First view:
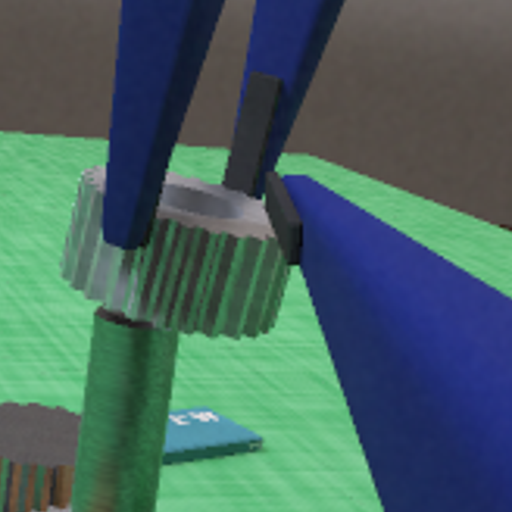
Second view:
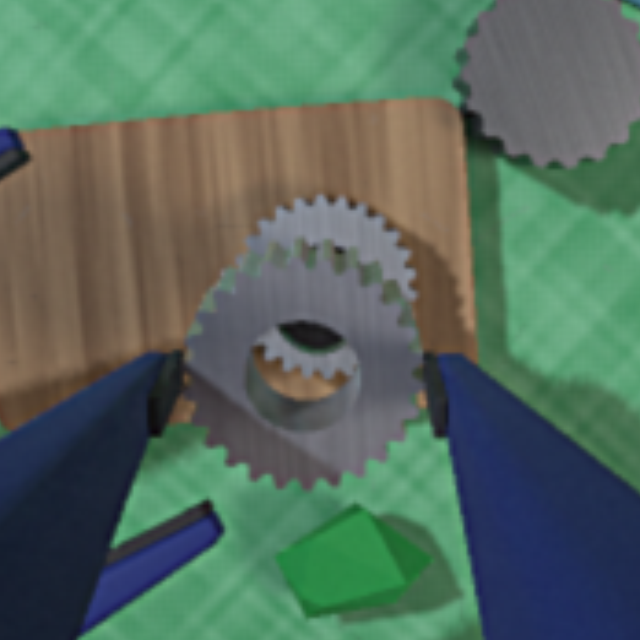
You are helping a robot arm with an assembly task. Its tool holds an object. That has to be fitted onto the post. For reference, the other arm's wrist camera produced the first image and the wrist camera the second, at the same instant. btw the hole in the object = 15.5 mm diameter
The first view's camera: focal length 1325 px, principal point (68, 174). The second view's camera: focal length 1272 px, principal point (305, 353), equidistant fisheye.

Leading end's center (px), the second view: (306, 348)
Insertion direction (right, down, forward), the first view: [-0.12, 0.98, 0.16]
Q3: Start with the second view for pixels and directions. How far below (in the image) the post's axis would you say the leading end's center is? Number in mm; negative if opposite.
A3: 4.9
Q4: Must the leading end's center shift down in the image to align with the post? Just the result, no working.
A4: No
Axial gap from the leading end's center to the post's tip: 4.0 mm
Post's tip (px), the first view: (138, 310)
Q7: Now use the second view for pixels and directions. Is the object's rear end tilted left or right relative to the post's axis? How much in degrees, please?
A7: 0.0°
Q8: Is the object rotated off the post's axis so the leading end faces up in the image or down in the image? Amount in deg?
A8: Up, 7.7°
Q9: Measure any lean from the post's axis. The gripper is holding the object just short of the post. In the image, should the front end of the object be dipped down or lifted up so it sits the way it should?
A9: down
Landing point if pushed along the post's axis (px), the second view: (307, 344)
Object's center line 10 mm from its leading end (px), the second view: (303, 367)
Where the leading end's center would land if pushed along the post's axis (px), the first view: (163, 319)
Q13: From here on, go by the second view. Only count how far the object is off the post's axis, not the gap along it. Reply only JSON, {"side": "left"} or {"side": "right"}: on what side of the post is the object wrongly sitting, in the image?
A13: {"side": "left"}
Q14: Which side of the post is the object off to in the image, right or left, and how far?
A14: Left, 1.6 mm
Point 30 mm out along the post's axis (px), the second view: (310, 337)
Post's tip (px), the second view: (317, 311)
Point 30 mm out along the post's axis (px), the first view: (165, 112)
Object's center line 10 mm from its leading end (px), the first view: (183, 229)
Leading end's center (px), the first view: (166, 293)
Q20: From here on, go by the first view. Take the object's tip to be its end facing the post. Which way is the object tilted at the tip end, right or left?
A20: Left
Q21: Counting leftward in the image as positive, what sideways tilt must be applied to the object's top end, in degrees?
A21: 7.0°
